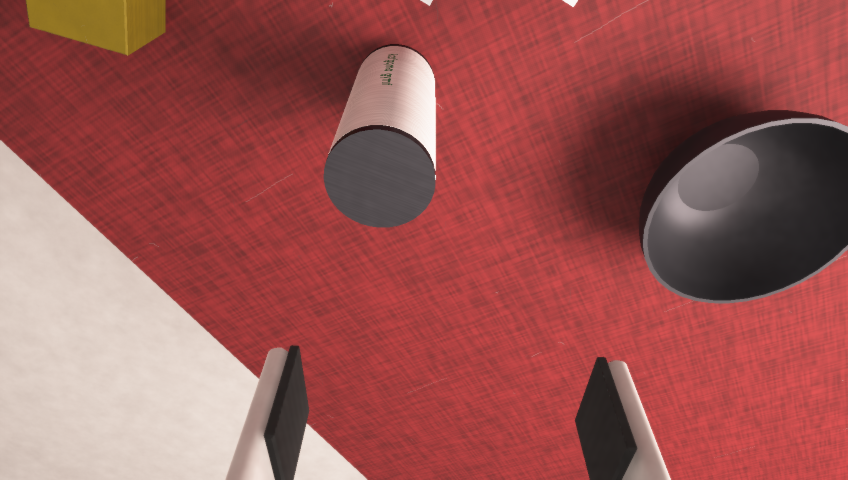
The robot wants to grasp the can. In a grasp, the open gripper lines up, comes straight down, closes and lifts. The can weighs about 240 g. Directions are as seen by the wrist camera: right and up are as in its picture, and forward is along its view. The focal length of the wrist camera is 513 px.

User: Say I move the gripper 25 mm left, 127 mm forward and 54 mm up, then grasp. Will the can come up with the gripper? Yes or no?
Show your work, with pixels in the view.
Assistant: Open fingertips: [315, 187] and [445, 192]
Their height above the table: 141 mm
Way in: clear.
Between the pads: nothing. They close 7 mm short of it.
Answer: No
